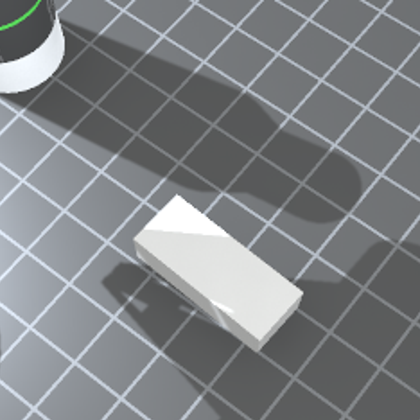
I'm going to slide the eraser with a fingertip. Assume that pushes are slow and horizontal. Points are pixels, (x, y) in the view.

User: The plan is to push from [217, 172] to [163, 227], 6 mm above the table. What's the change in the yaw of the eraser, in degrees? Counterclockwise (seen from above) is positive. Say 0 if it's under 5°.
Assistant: 22
